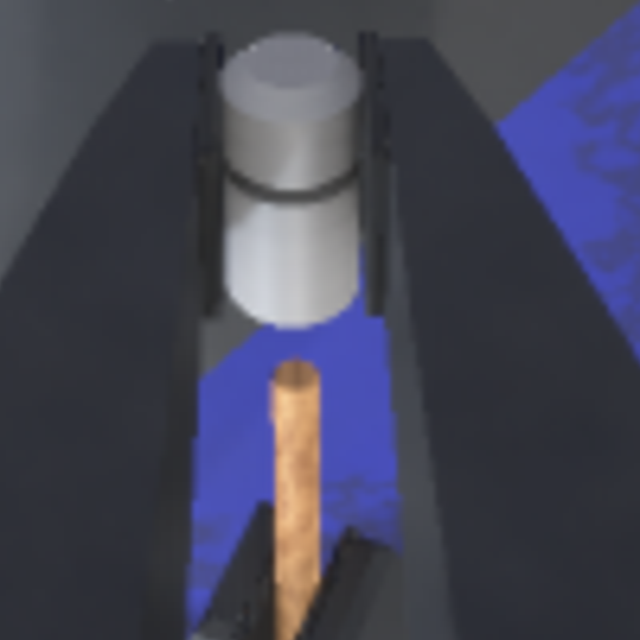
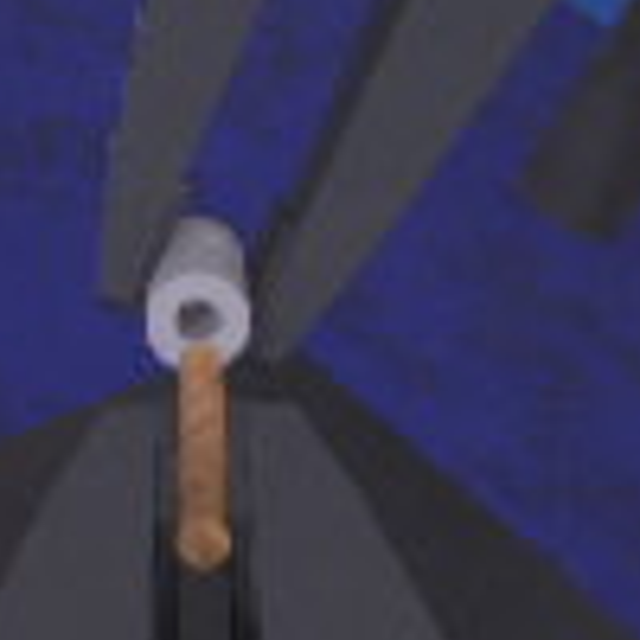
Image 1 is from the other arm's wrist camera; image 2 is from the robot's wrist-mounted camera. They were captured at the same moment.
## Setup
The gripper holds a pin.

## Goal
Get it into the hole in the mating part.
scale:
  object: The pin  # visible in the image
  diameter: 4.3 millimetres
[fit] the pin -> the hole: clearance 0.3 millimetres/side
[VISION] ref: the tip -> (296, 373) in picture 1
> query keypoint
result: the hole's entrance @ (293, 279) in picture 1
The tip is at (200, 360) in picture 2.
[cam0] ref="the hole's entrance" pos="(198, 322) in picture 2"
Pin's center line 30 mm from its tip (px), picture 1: (297, 578)
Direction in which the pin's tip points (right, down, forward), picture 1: [-0.02, -0.84, -0.54]
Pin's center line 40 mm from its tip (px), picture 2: (203, 537)
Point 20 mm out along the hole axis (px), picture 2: (199, 390)
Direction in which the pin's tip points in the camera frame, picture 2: [0.02, -0.34, 0.94]
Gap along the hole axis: 0.0118 m
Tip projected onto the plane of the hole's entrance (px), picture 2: (199, 323)
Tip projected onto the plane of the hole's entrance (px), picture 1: (295, 279)

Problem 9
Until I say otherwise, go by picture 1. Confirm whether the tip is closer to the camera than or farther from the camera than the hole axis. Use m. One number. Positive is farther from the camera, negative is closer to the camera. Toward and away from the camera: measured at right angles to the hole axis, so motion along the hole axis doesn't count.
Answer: 0.0000
